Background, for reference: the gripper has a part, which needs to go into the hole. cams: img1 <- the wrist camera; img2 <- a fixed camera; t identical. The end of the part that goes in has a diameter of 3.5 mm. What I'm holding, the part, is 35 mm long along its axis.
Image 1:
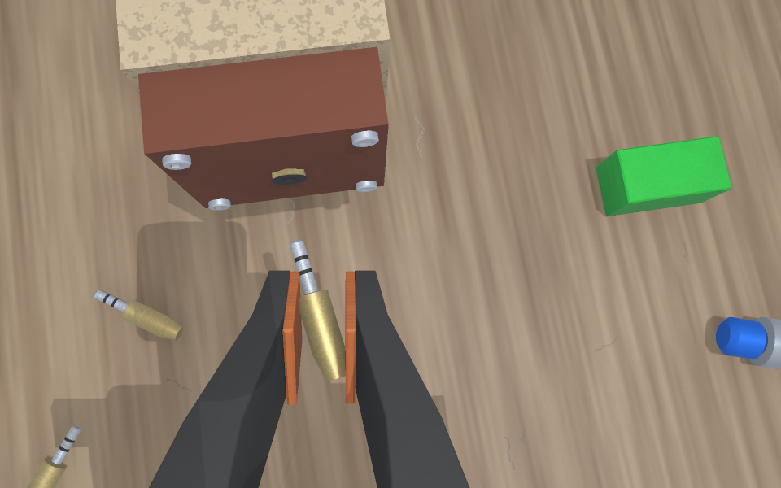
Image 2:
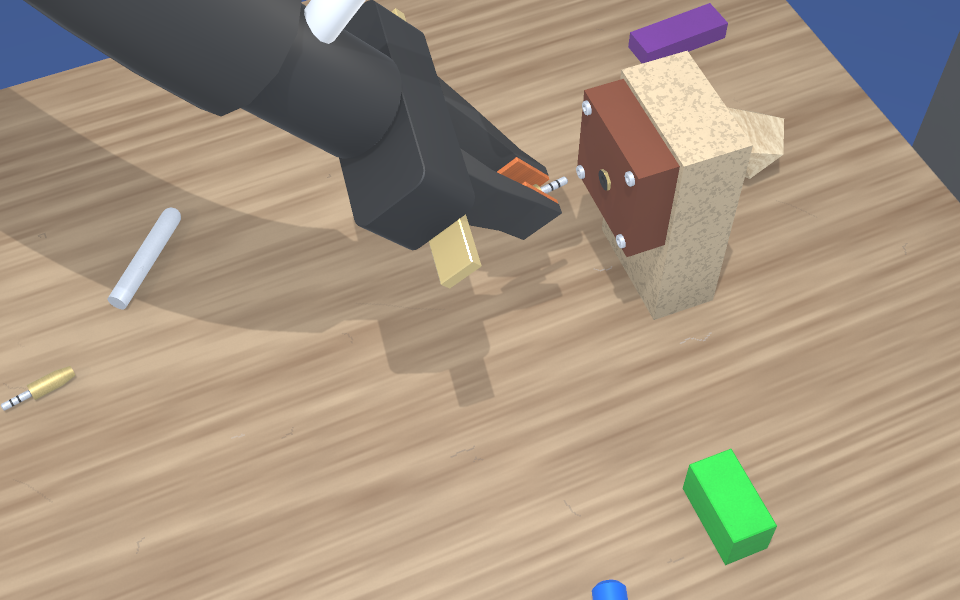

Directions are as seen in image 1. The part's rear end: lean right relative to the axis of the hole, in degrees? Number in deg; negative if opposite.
10

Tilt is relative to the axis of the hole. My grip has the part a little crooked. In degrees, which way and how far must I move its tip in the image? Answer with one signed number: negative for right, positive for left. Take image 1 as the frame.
-10°

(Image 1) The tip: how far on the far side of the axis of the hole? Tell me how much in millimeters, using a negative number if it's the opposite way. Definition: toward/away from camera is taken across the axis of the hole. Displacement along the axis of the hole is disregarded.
-9
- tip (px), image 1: [296, 241]
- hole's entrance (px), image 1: [289, 179]
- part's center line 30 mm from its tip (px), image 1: [331, 358]
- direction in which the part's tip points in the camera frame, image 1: [-0.30, -0.94, 0.15]
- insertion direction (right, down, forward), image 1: [-0.14, -0.98, 0.17]
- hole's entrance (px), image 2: [603, 180]
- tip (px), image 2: [566, 179]
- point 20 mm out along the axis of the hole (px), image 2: [561, 193]
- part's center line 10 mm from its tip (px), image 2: [546, 188]
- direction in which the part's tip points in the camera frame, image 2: [0.85, -0.42, 0.31]
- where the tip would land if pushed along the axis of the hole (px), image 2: [605, 167]
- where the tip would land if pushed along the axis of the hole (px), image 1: [287, 169]

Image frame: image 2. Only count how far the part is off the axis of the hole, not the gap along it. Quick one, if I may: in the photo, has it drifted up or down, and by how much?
Up, 5 mm

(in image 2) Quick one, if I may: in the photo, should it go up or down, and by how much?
Down, 5 mm
